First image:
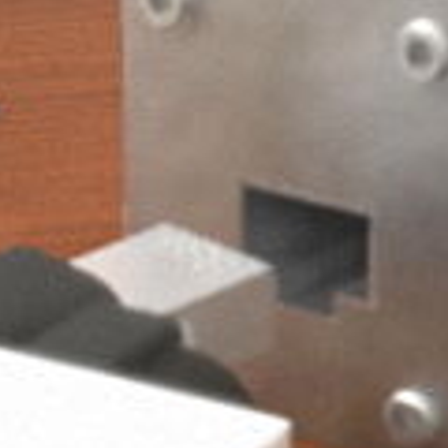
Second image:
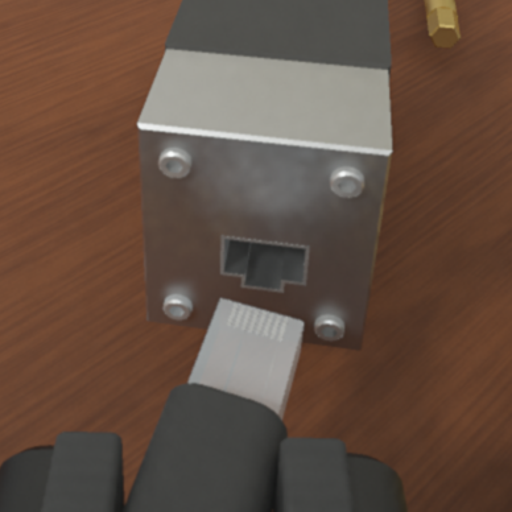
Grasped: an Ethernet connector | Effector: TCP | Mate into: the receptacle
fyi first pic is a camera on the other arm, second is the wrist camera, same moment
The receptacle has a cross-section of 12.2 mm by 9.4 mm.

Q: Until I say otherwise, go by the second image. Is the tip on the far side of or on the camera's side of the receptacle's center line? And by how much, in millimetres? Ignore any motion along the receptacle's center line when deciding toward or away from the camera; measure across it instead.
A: camera's side, 1 mm
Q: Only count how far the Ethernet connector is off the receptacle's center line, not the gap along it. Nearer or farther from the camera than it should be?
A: nearer
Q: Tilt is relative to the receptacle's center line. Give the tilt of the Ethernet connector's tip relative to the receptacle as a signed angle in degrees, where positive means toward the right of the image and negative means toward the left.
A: +9.0°
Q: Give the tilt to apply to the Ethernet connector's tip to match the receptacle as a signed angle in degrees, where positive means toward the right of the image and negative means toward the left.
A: -9.0°
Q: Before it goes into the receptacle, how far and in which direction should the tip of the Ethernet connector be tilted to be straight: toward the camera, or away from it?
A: 2.3° away from the camera
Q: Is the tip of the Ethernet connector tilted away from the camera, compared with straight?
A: No
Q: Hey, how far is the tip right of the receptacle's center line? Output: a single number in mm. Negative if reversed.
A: 1
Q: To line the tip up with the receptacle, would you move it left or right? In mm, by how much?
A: left, 1 mm
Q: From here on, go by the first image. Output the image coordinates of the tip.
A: [220, 283]
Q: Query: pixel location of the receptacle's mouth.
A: [305, 242]
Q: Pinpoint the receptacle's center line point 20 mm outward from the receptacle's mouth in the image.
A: [147, 325]
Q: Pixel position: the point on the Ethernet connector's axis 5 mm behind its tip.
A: [172, 304]
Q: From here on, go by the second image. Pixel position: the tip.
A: [260, 324]
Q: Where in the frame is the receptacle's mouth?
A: [263, 260]
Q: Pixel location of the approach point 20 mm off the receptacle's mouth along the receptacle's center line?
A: [247, 378]
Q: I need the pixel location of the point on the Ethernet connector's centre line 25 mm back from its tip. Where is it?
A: [201, 507]
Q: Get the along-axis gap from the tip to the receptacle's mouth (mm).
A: 12 mm
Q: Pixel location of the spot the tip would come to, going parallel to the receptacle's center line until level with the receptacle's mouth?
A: [269, 257]
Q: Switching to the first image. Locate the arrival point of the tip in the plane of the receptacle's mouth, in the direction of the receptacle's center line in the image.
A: [314, 234]
